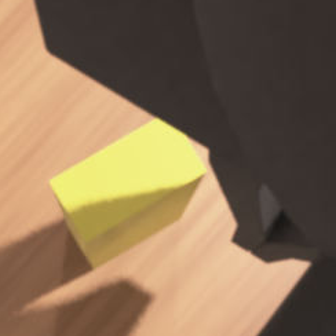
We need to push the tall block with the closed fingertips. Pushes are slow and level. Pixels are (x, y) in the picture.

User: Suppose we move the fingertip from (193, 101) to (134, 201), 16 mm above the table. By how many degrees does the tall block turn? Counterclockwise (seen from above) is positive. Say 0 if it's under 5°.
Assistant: 0
